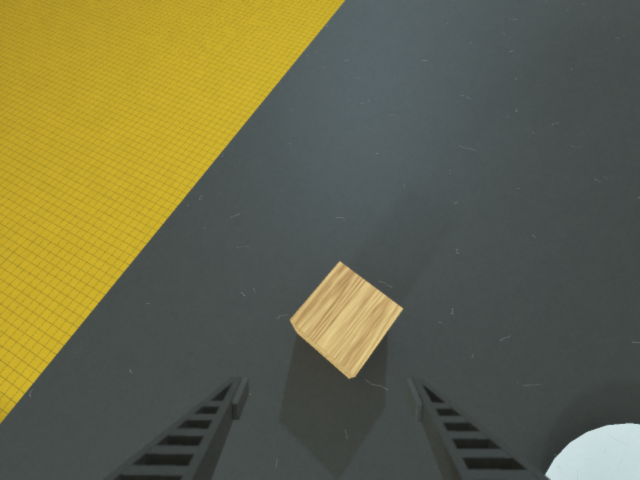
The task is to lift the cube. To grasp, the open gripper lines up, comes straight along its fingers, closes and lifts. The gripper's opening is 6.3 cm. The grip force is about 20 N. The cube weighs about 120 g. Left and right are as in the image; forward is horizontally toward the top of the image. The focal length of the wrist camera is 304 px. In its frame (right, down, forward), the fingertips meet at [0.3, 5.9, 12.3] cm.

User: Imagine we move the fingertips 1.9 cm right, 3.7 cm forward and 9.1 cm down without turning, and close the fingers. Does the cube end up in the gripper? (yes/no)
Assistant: no
